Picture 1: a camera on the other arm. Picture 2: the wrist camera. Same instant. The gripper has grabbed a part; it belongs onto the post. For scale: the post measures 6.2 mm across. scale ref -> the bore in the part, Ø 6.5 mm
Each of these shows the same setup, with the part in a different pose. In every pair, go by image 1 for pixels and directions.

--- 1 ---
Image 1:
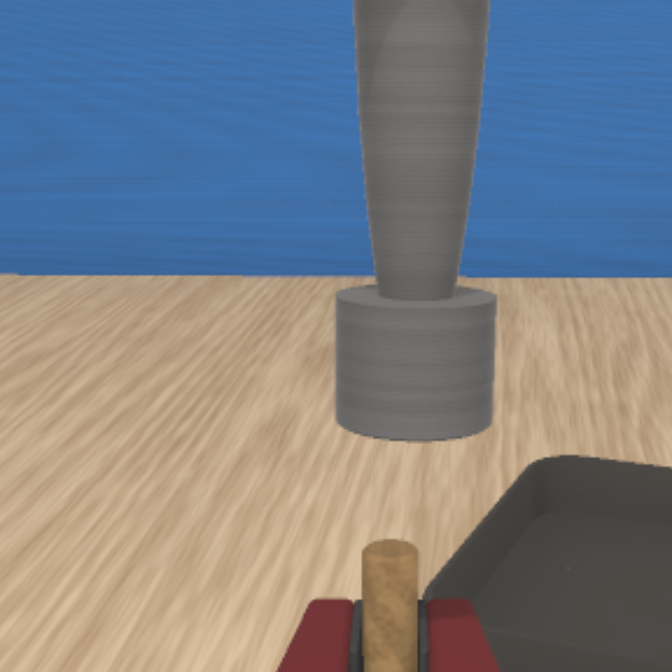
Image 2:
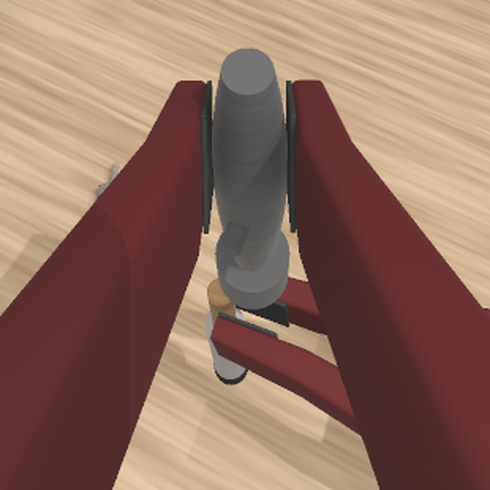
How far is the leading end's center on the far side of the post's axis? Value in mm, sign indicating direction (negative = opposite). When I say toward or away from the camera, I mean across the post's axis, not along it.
-7.5
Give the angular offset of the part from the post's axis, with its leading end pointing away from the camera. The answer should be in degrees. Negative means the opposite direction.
-0.3
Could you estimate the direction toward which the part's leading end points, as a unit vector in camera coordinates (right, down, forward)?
[-0.02, 0.97, 0.24]

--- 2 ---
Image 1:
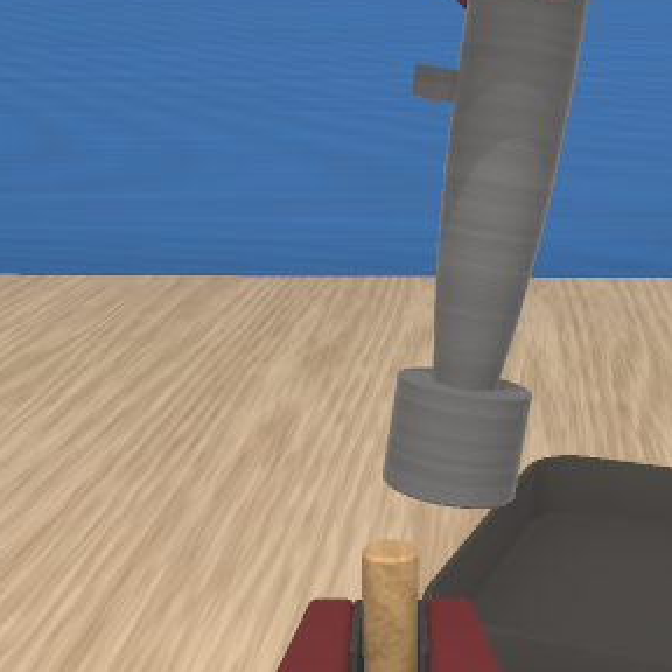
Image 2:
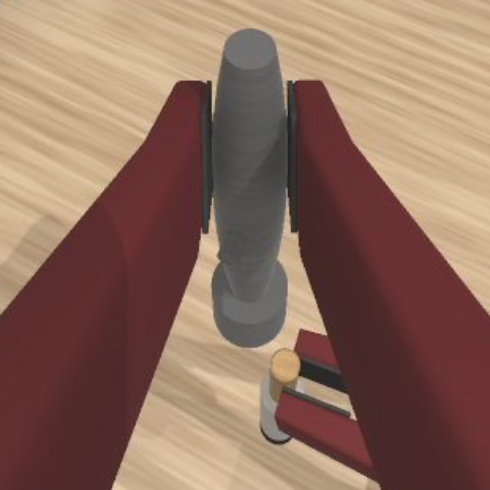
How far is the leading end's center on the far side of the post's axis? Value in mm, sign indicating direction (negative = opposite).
+10.1
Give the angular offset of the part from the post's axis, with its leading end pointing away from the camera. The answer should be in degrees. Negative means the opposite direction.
-2.4
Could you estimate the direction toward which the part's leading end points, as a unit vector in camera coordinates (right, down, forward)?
[-0.15, 0.97, 0.20]

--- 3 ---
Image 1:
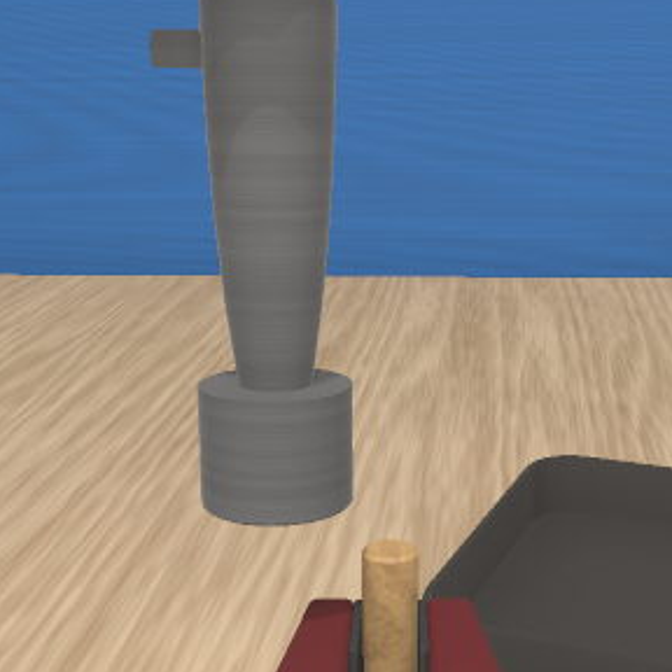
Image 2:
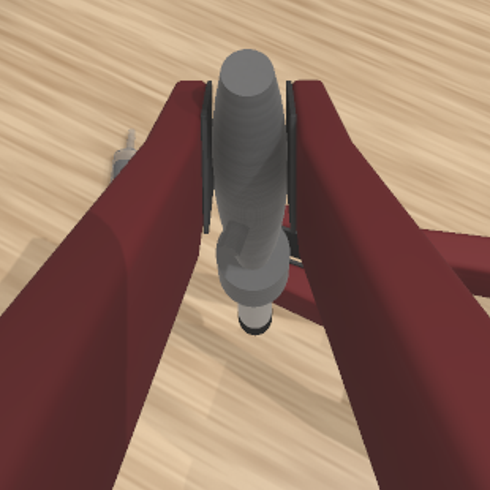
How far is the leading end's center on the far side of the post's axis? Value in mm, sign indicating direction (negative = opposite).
-3.7
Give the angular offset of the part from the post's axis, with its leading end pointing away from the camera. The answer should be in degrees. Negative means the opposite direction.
-0.2
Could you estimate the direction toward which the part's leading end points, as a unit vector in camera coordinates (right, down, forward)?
[-0.01, 0.97, 0.24]

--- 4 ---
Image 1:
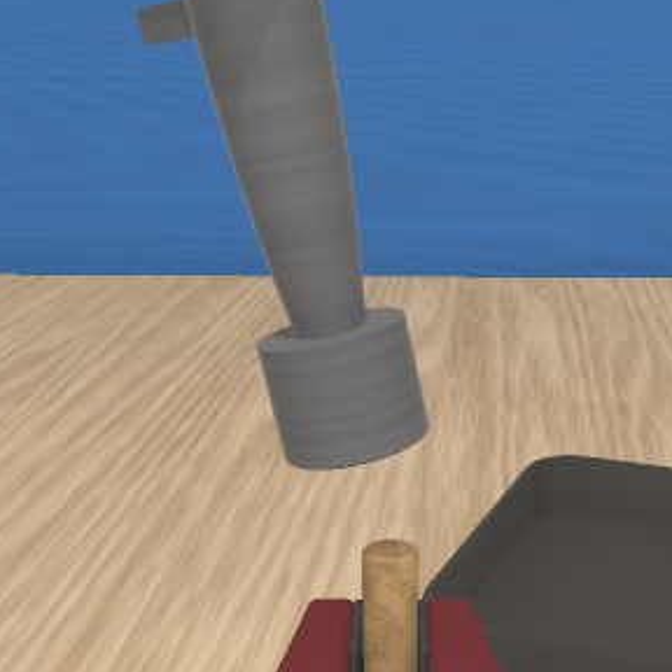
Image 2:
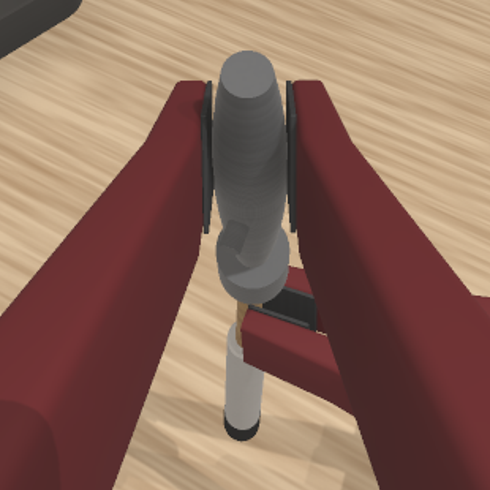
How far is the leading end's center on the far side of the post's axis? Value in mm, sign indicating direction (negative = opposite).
-1.1
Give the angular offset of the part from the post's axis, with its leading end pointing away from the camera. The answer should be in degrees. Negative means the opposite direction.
+1.3
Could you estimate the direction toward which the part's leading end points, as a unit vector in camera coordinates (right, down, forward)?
[0.21, 0.94, 0.27]

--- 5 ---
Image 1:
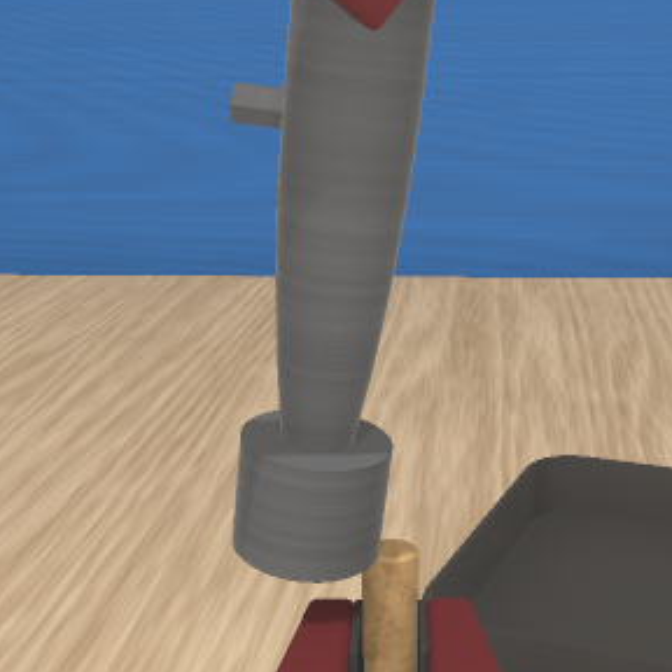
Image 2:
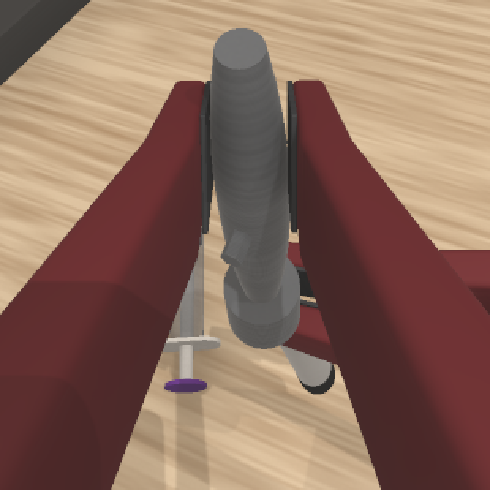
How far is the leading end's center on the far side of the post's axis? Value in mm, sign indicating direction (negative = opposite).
-2.5
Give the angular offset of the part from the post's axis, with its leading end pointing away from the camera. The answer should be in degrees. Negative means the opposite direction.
+7.2
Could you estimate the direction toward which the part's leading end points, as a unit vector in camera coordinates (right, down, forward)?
[-0.12, 0.93, 0.36]
